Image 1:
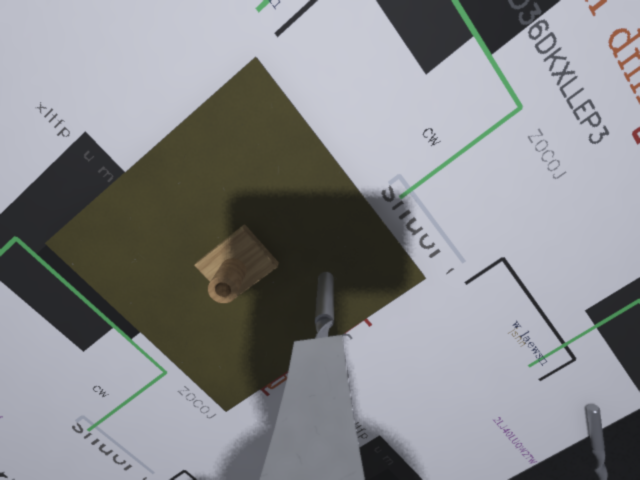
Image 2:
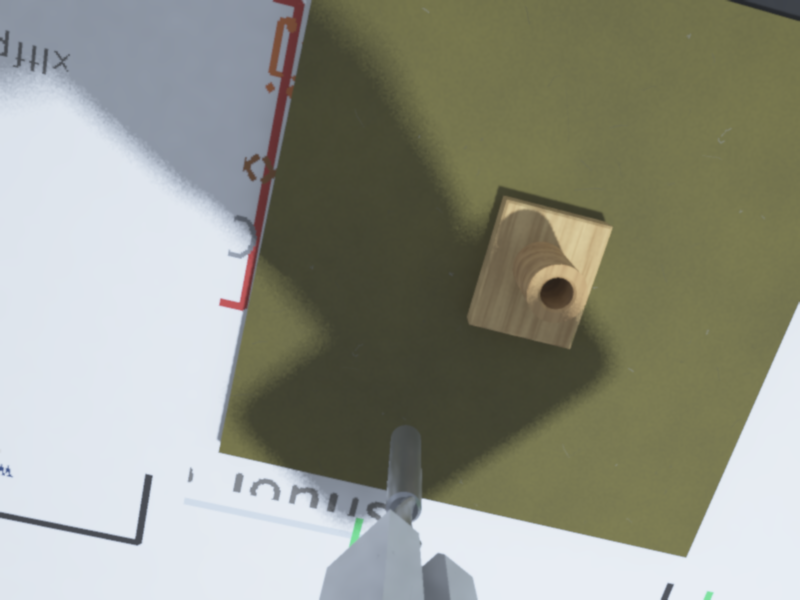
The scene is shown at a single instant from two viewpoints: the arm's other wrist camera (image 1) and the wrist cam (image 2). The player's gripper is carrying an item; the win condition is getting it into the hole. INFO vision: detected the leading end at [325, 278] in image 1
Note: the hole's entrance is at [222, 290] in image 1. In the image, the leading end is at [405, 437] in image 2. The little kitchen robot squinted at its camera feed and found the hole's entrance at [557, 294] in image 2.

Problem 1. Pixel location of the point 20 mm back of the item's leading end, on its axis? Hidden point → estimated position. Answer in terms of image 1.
[324, 307]
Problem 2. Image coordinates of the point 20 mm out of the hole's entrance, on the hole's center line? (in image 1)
[207, 317]
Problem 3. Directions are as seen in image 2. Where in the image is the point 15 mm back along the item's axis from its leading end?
[404, 472]
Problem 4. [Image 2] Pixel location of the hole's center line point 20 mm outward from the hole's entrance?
[582, 330]
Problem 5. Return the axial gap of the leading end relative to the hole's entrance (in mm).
1.5 mm
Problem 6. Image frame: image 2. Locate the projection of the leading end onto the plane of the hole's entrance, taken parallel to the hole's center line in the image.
[405, 434]
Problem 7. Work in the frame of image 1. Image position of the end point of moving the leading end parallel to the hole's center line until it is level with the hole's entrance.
[325, 276]
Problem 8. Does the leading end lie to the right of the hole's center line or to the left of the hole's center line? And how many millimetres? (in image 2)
left, 35.2 mm
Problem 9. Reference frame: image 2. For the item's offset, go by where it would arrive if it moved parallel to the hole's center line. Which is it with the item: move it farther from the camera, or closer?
Move it closer to the camera, 20.9 mm.
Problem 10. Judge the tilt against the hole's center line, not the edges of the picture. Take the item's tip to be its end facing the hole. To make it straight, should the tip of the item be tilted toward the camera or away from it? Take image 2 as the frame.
The tip should be tilted 4° toward the camera.
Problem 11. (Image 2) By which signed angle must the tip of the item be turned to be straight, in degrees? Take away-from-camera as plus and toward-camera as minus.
-4°
